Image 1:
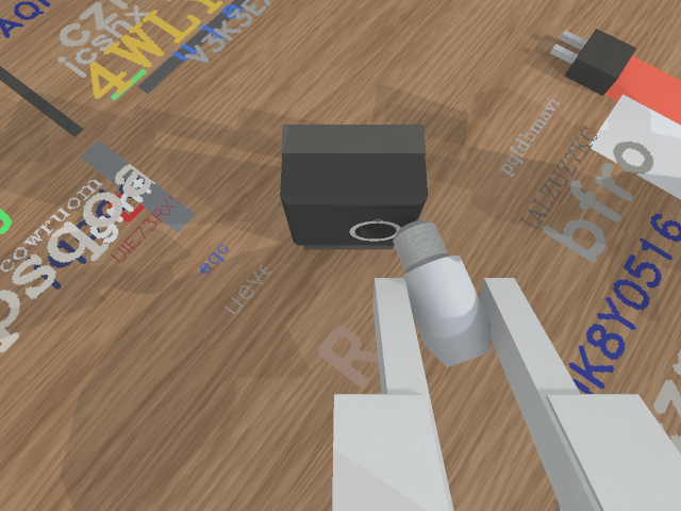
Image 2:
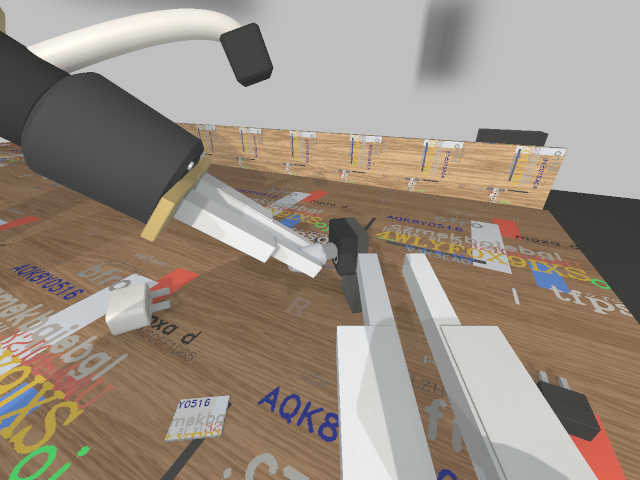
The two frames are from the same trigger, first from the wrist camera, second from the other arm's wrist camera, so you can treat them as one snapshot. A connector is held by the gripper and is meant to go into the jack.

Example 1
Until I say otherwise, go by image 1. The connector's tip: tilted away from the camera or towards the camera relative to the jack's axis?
Towards
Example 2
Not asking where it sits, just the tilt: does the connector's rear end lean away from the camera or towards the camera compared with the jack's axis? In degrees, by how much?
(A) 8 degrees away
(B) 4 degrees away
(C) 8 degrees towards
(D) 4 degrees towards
B
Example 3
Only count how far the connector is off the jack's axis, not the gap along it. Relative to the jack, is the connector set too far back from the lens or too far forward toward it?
Too far forward toward the lens, 9 mm.
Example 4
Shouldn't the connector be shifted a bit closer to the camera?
No
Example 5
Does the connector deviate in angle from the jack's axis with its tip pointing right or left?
Left
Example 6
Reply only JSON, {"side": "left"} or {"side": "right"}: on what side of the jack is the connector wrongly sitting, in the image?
{"side": "right"}
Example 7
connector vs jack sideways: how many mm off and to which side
11 mm, right
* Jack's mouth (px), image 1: (375, 231)
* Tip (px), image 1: (411, 227)
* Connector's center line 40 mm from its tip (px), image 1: (466, 355)
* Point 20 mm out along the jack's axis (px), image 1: (377, 290)
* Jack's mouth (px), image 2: (335, 254)
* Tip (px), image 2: (334, 249)
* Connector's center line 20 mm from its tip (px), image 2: (313, 255)
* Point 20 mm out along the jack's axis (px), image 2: (312, 256)
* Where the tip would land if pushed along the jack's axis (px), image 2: (338, 249)
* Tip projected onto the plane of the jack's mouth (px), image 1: (410, 218)
